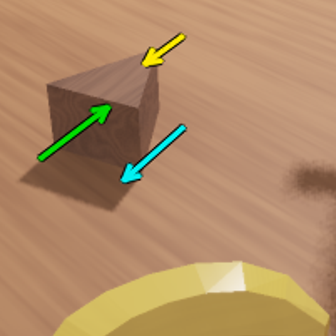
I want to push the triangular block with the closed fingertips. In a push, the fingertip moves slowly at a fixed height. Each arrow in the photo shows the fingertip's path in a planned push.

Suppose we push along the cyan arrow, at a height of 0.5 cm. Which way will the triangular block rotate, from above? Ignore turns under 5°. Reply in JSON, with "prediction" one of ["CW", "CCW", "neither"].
{"prediction": "CW"}
